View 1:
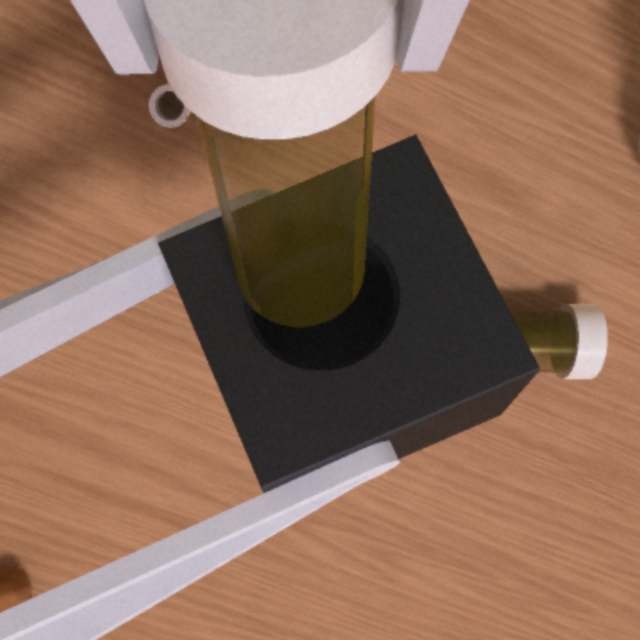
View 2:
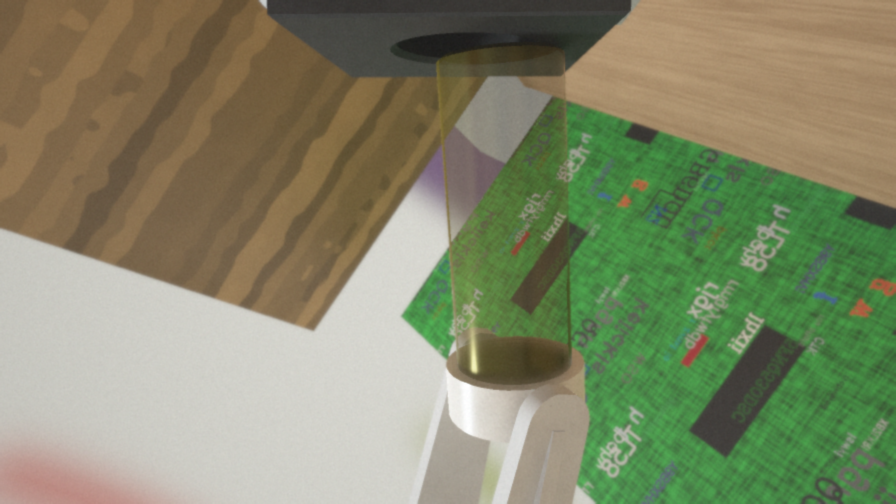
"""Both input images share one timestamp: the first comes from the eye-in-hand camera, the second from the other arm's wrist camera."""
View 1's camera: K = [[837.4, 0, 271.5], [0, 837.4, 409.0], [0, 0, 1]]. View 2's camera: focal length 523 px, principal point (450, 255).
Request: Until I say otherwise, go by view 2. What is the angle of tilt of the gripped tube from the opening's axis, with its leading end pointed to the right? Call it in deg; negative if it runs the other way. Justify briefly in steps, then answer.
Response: Leading end at (499, 54)
50 mm back along its center line: (509, 277)
If it were straight, that would be at (495, 278)
The difference has a component of 14.3 px to the right
At about 4.27 px/mm, that's 14.3 / 4.27 = 3.3 mm
Its rear end leans asin(3.3 / 50) = 4° that way, so its leading end points to the left
Final answer: -4

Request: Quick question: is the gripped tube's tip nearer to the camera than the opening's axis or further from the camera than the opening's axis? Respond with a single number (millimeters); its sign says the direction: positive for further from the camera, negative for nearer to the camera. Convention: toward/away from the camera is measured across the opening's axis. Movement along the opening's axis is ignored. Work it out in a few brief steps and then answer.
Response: View 2: leading end at (499, 54), opening at (467, 51)
View 1: leading end at (300, 270), opening at (321, 295)
Let g be the gap along the axis, d the offset away from view 2's camera, and s the offset to the right in view 2
s ≈ 6.9 mm
In view 2 it looks 0.6 mm out along the axis: 0.98 g + 0.2 d - 0.01 s = 0.6
In view 1 it looks -4.3 mm across the axis (right is positive): 0.92 d - 0.4 s = -4.3
Solving: g = 1.0 mm, d = -1.7 mm
Final answer: -1.7

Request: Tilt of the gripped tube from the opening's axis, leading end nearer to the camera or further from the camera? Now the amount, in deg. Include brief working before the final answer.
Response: Leading end at (499, 54)
50 mm back along its center line: (509, 277)
If it were straight, that would be at (495, 278)
The difference has a component of 1.1 px further from the camera
At about 0.93 px/mm, that's 1.1 / 0.93 = 1.2 mm
Its rear end leans asin(1.2 / 50) = 1° that way, so its leading end points nearer to the camera
Final answer: 1° nearer
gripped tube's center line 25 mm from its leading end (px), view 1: (295, 210)
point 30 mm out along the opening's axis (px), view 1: (319, 236)
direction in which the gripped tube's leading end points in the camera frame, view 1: [0.08, 0.30, 0.95]
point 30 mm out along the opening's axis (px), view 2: (466, 187)
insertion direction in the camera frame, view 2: [0.00, -0.98, -0.17]
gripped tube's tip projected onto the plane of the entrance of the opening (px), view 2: (499, 49)
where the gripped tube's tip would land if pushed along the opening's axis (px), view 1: (300, 272)

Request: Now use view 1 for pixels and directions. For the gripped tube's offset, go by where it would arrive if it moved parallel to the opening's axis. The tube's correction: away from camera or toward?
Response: Toward the camera.

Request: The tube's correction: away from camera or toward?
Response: Toward the camera.
